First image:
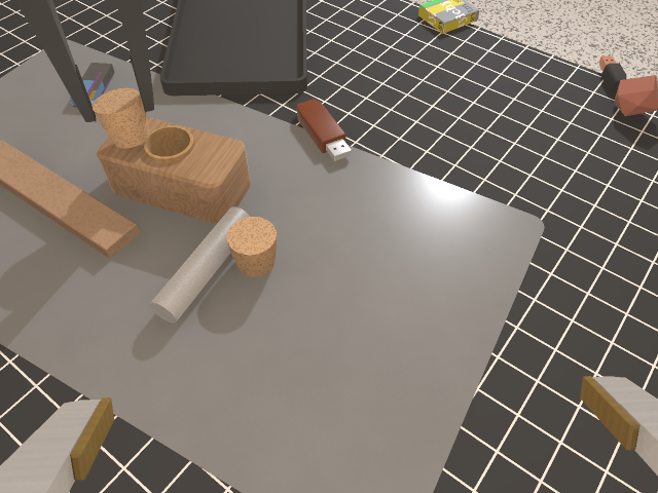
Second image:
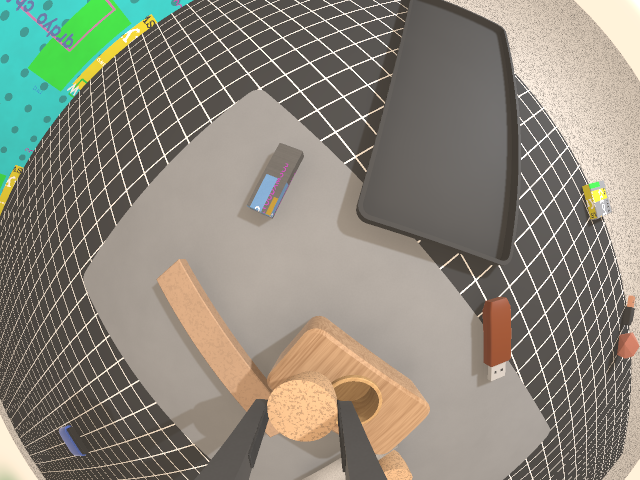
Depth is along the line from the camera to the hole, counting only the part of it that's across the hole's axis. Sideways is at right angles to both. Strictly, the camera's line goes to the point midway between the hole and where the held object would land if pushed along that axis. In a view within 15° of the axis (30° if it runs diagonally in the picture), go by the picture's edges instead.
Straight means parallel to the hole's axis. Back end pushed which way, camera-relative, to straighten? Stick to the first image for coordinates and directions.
Toward the camera.

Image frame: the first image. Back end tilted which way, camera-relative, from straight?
Away from the camera.

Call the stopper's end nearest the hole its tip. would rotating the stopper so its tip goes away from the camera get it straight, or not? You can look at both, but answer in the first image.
yes

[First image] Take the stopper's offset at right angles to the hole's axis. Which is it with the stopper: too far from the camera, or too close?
Too far from the camera, 8.4 mm.

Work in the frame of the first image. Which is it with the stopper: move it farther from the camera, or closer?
Move it closer to the camera, 8.4 mm.

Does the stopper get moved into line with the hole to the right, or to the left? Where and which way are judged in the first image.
right

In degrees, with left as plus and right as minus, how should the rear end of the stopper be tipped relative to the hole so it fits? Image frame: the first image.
-3.8°
